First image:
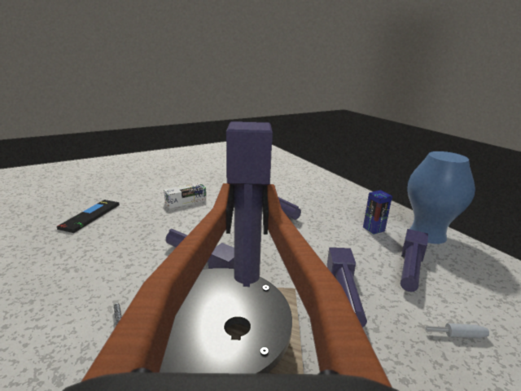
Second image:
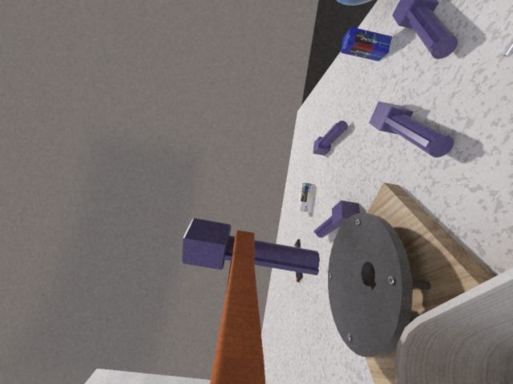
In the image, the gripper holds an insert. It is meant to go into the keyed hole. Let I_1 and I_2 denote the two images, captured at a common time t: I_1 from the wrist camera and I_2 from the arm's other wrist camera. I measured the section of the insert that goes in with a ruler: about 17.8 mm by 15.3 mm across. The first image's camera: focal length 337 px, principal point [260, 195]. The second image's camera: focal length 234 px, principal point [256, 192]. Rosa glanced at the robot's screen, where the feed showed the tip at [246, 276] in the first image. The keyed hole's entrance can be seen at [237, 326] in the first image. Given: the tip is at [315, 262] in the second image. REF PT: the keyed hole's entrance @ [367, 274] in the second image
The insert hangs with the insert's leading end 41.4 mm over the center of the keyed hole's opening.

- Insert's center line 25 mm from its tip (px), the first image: [247, 239]
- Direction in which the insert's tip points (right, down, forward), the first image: [-0.03, 0.92, 0.38]
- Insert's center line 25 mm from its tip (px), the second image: [280, 255]
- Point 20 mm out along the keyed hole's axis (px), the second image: [341, 270]
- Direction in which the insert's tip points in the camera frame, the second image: [0.98, 0.18, 0.05]
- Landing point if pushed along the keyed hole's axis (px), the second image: [372, 270]
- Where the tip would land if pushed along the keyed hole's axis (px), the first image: [246, 328]
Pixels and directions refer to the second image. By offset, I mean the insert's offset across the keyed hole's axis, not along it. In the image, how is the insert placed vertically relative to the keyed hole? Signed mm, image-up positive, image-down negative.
+2.9 mm
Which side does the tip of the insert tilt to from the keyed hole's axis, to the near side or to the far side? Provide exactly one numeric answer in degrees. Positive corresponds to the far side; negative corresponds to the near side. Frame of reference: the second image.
-1
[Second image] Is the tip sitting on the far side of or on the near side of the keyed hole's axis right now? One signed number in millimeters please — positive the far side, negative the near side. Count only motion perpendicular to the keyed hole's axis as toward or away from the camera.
-5.2
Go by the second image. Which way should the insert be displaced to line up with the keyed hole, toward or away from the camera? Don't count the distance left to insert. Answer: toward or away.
away
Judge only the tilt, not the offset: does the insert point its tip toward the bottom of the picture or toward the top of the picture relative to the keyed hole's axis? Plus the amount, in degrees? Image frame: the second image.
Down, 1°
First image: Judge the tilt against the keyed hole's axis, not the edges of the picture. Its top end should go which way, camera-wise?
Toward the camera.
